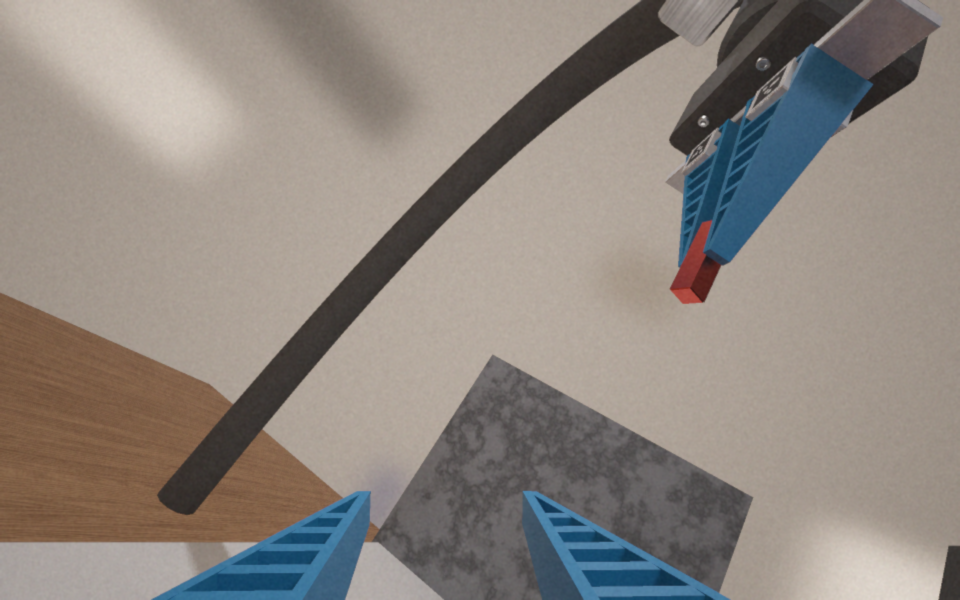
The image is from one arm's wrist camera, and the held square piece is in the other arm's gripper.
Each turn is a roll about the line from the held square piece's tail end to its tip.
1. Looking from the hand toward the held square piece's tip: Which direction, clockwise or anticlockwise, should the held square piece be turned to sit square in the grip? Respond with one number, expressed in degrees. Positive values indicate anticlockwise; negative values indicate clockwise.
-19
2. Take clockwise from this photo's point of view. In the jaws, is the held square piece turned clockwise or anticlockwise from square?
clockwise
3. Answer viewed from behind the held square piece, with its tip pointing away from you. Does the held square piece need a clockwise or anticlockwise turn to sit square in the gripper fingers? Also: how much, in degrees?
19° clockwise
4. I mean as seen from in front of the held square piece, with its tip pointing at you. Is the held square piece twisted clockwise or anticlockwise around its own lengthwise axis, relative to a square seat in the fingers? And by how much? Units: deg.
19° clockwise
